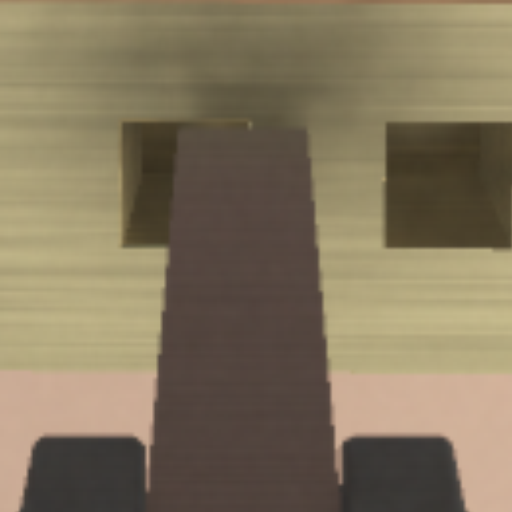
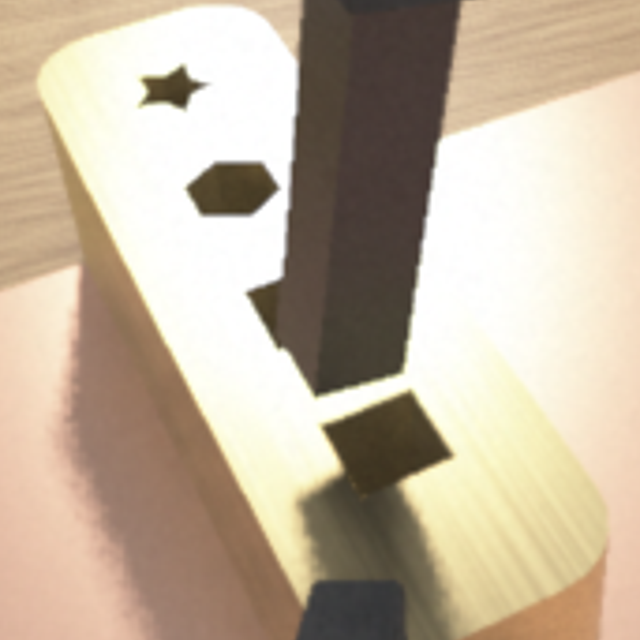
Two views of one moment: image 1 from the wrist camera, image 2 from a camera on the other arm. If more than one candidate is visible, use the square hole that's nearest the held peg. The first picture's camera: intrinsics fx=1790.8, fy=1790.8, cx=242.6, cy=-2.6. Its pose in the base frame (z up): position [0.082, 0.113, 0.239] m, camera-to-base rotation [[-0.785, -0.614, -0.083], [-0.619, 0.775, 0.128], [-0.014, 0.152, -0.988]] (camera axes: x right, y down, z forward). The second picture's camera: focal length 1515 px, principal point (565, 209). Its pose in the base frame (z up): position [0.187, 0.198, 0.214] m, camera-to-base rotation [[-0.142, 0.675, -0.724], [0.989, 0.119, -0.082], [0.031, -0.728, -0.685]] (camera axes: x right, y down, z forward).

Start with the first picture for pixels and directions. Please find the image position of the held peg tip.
(243, 186)

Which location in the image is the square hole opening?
(184, 184)

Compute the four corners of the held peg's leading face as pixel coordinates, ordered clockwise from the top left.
(178, 127), (307, 127), (306, 244), (179, 244)

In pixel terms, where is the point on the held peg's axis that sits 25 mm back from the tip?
(243, 300)

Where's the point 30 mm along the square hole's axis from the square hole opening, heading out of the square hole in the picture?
(169, 264)

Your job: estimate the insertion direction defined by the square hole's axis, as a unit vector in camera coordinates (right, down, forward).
[0.01, -0.15, 0.99]

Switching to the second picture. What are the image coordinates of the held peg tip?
(339, 356)

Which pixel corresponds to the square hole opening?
(386, 440)

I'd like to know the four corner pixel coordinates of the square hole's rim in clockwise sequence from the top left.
(320, 424), (410, 387), (454, 456), (361, 496)

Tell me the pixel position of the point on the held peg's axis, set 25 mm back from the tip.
(356, 215)

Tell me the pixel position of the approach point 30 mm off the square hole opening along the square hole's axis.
(375, 294)

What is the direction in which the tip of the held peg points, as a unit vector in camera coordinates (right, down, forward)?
[-0.17, 0.78, 0.60]

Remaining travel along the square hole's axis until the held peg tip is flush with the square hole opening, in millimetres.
12.9 mm

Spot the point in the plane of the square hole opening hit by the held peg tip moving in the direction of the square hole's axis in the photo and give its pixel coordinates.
(346, 415)

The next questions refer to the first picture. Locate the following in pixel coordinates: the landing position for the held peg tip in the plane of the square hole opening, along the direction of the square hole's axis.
(244, 157)

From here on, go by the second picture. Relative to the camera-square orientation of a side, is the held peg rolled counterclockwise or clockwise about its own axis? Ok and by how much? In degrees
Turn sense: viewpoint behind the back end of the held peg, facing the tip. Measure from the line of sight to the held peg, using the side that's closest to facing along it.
counterclockwise, 28°

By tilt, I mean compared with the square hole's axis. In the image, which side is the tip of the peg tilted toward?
Left

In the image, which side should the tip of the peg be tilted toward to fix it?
Right

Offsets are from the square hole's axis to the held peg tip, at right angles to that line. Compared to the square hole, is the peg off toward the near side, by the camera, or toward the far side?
Toward the far side, 5.3 mm.

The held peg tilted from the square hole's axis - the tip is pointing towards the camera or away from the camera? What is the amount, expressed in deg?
towards, 4°

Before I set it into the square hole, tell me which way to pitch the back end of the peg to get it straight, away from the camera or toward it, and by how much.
Toward the camera by 4°
